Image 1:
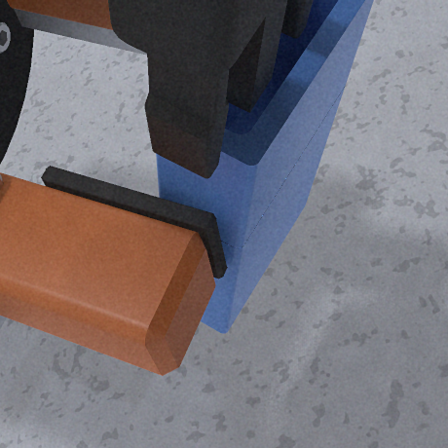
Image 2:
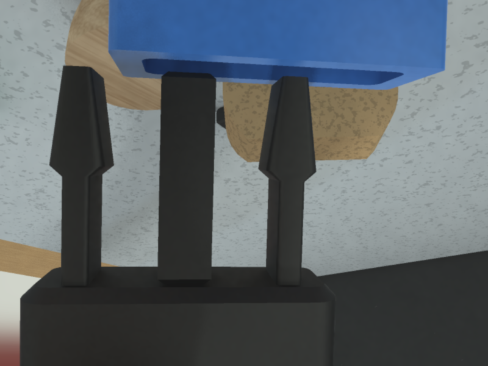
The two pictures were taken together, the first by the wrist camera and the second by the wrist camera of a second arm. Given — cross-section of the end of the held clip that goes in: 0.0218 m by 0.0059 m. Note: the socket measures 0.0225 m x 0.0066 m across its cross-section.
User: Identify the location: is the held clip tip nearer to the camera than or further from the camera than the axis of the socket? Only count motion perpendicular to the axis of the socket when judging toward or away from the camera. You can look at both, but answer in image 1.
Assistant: nearer
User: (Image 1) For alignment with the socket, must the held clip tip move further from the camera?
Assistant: yes
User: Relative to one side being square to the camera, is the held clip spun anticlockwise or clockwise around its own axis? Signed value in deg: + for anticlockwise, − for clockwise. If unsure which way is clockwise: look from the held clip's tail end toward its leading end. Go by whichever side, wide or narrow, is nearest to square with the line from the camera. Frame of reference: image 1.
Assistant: -23
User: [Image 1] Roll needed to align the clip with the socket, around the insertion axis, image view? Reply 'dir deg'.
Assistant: cw 2
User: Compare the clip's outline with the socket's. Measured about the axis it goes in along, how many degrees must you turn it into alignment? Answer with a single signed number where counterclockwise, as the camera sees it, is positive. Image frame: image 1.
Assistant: -2 degrees
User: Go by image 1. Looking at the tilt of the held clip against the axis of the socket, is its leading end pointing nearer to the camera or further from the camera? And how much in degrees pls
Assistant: 0 degrees
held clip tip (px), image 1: (232, 84)
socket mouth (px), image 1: (273, 37)
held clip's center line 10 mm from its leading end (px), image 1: (241, 9)
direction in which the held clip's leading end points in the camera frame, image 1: [-0.02, 0.35, 0.94]
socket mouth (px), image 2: (272, 73)
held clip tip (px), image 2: (189, 77)
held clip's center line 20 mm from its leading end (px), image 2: (184, 306)
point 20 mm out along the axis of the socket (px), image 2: (266, 296)
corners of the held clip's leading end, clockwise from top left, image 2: (61, 65), (309, 77), (293, 87), (79, 77)
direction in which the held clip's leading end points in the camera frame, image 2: [0.03, -1.00, -0.05]
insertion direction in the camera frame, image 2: [0.03, -1.00, -0.03]
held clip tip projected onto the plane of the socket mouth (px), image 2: (189, 67)
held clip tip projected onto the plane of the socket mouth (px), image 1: (231, 90)
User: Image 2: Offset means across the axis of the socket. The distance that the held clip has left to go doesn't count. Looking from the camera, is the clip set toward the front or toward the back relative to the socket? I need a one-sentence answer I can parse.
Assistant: It is set toward the front.
